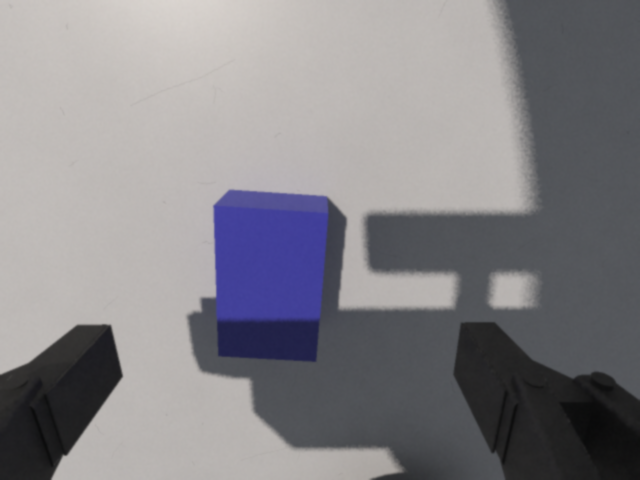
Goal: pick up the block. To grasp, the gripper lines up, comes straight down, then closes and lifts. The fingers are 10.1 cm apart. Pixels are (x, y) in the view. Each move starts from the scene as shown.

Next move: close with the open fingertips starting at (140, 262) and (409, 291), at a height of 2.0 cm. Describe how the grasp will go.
It's held firmly, and lifts cleanly.

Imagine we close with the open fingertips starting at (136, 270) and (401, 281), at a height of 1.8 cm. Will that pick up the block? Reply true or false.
true

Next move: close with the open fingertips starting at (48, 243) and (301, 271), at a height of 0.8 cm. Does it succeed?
No
